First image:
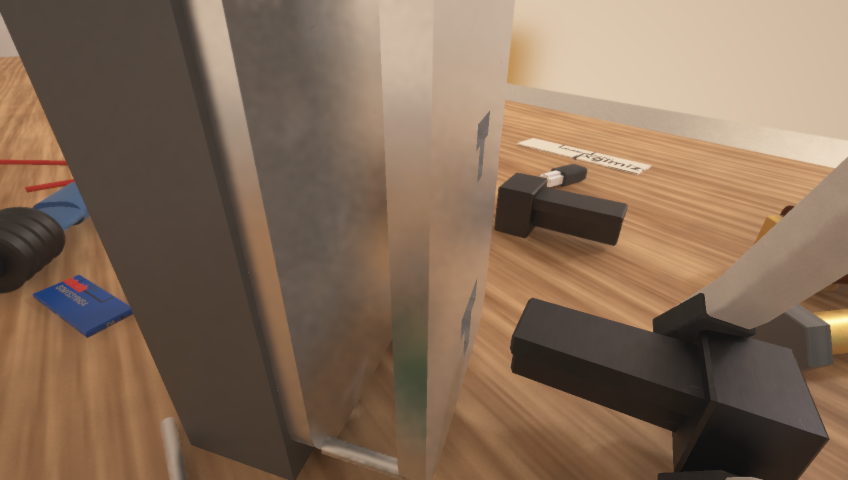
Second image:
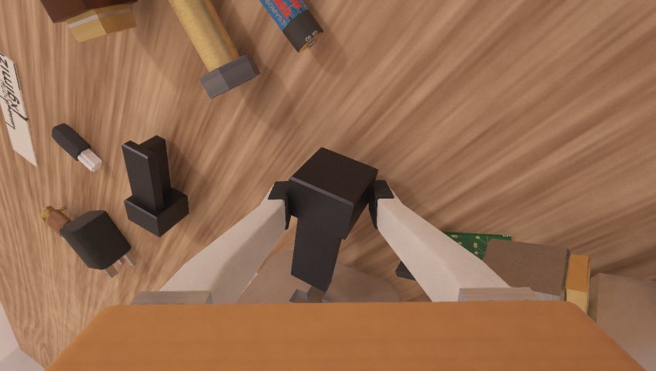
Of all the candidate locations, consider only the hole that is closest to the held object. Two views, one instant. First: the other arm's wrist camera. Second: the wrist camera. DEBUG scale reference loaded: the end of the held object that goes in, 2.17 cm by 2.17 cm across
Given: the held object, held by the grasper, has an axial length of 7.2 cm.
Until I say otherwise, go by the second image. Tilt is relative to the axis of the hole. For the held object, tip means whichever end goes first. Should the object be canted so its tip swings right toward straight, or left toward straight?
Right

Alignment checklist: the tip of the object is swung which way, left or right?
left

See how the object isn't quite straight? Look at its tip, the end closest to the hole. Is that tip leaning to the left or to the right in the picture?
Left

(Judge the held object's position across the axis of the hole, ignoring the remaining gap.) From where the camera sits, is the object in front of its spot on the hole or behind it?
behind

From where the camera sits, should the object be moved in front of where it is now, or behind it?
in front

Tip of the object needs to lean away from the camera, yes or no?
No

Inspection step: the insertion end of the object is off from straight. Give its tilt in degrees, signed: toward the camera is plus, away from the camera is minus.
-4°

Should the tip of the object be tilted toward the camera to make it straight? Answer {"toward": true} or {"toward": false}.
{"toward": true}
